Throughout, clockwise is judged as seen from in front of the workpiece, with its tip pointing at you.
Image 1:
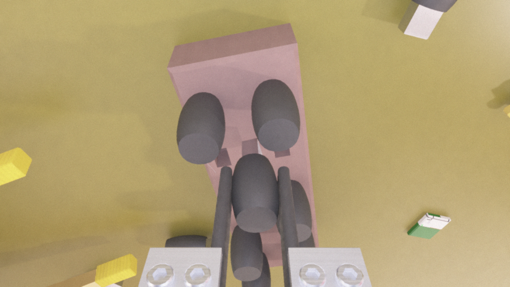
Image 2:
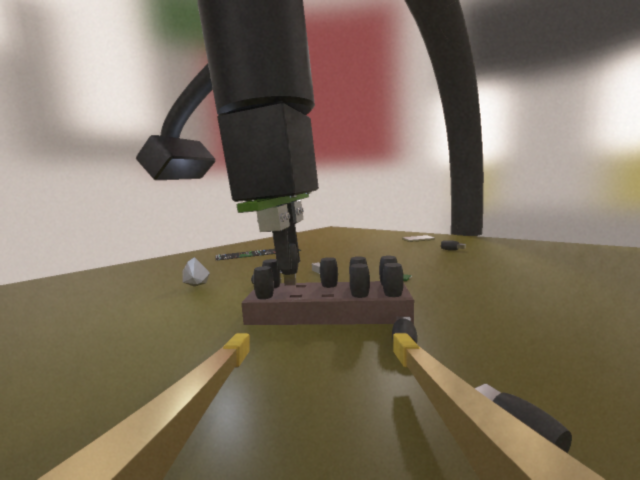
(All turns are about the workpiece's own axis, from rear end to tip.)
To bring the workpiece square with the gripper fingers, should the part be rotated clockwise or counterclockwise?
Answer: Counterclockwise
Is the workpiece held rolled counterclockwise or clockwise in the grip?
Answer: Clockwise
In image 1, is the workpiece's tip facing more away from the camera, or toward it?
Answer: Away
